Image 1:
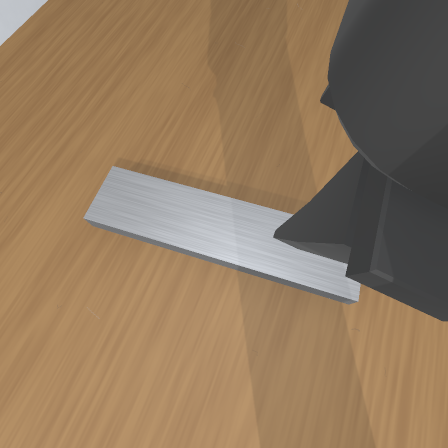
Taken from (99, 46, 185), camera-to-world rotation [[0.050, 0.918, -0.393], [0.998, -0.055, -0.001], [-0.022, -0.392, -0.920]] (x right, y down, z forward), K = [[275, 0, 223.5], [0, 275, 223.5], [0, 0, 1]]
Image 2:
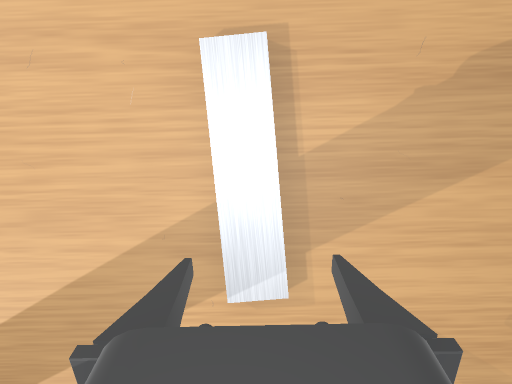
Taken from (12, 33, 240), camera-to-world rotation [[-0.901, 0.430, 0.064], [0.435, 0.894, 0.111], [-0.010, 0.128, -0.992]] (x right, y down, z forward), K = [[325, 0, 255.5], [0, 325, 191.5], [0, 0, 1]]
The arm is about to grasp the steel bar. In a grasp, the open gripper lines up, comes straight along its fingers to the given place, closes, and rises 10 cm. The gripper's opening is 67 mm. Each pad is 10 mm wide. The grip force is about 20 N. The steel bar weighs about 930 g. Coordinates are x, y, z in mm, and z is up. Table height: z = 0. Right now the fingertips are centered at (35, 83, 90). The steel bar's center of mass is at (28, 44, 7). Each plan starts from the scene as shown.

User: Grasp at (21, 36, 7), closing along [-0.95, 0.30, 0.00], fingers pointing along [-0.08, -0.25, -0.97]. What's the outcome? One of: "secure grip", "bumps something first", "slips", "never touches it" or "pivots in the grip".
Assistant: secure grip

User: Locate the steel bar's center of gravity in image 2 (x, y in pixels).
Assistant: (246, 173)

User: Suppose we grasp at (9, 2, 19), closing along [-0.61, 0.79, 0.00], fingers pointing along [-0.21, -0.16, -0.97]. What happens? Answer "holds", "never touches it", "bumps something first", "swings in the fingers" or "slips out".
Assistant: never touches it

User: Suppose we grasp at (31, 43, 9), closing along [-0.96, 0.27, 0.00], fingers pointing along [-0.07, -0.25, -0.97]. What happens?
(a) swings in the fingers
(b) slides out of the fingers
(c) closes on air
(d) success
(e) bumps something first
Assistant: d

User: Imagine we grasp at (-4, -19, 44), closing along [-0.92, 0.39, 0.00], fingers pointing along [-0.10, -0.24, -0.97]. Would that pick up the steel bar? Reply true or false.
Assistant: false

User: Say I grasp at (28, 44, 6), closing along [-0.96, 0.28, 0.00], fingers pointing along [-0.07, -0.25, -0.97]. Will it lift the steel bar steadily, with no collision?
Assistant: Yes.

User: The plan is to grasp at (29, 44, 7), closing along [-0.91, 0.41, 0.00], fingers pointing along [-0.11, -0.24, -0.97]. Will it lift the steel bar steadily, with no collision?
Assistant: Yes.

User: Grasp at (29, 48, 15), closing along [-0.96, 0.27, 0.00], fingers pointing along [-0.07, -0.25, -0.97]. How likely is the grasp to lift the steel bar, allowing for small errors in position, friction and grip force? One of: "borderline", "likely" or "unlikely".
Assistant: borderline

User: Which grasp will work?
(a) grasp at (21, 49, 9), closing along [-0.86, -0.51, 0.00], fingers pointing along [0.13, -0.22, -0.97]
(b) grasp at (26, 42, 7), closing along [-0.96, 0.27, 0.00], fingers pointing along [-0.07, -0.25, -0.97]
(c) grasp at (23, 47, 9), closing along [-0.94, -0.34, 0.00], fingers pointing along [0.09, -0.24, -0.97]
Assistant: (b)

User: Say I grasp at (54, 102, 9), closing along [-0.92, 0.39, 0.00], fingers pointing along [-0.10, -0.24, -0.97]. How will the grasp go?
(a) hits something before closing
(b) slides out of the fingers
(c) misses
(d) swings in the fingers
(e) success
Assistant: d
